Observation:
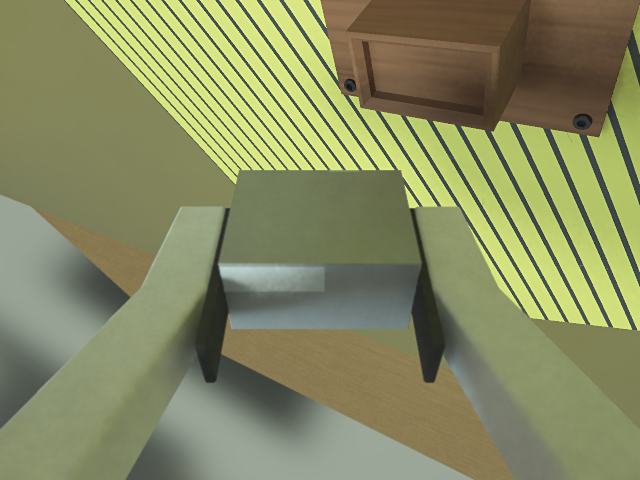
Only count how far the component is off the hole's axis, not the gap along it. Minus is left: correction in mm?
3.9 mm
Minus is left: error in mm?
-3.9 mm
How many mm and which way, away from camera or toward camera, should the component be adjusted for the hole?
6.4 mm away from the camera.
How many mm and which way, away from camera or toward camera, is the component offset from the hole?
6.4 mm toward the camera.
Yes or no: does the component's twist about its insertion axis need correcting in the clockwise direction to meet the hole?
No
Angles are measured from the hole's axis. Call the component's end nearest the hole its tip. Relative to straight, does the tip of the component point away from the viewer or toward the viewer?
away
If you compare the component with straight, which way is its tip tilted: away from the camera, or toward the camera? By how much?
Away from the camera, 27 degrees
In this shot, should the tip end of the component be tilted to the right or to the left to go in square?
It should be tilted to the right.
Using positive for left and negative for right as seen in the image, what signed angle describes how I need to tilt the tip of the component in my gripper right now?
-21°
